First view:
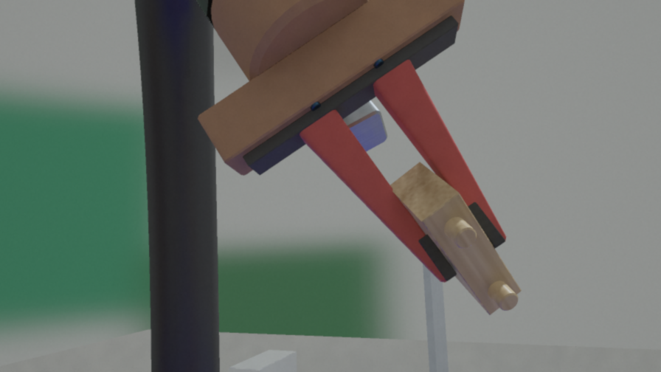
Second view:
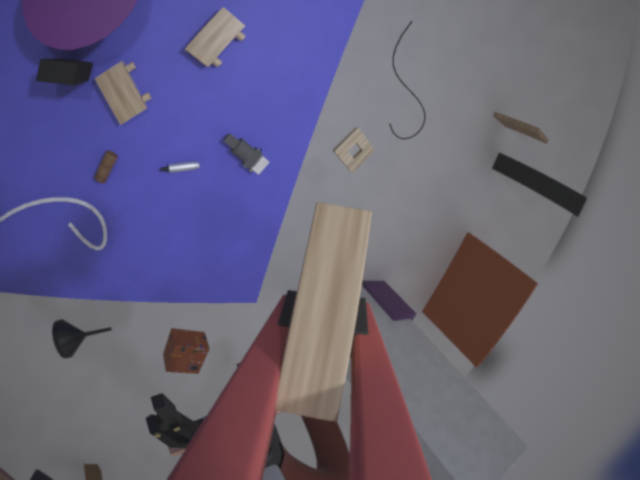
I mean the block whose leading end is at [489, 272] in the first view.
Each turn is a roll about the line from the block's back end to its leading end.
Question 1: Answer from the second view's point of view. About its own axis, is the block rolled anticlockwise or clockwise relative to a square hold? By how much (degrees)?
4.6 degrees clockwise

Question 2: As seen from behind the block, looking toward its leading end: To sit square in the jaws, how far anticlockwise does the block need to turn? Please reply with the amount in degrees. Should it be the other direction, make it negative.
4.6
